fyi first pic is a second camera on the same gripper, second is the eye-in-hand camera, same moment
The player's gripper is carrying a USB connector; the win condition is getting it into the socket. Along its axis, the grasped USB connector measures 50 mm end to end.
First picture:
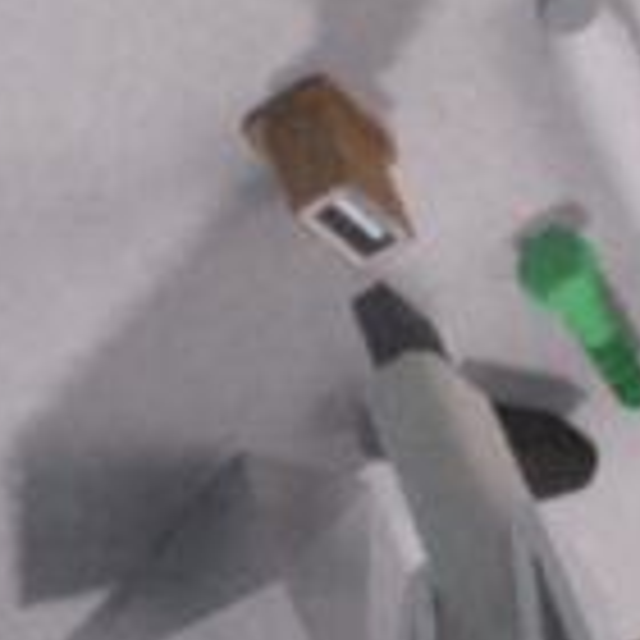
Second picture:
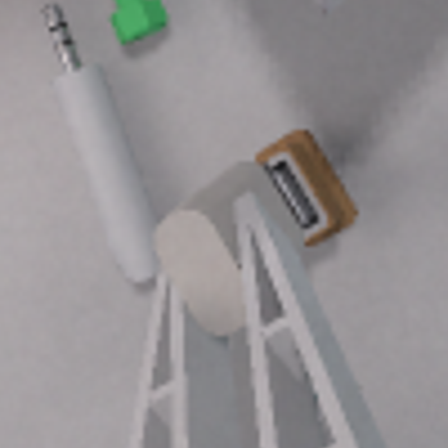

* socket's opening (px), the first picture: (355, 227)
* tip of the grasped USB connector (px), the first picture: (393, 313)
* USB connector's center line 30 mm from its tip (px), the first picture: (482, 533)
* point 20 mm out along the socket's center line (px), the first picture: (410, 364)
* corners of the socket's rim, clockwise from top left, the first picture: (311, 214), (345, 192), (399, 239), (365, 260)
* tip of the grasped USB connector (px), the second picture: (274, 199)
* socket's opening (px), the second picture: (291, 196)
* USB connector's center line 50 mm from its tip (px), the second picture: (204, 271)
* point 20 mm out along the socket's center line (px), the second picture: (268, 211)
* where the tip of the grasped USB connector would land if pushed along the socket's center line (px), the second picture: (288, 190)
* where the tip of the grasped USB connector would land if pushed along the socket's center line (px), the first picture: (360, 231)
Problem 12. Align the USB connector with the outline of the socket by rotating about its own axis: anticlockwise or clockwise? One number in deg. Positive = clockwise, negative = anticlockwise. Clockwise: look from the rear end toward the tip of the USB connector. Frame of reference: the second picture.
0
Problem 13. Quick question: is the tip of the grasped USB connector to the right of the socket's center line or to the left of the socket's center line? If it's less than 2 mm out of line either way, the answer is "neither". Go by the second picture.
neither
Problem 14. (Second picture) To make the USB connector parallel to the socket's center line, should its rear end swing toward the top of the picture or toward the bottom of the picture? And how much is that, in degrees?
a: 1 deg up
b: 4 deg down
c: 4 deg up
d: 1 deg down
c
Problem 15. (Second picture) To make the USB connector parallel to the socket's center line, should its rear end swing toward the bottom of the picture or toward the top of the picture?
up
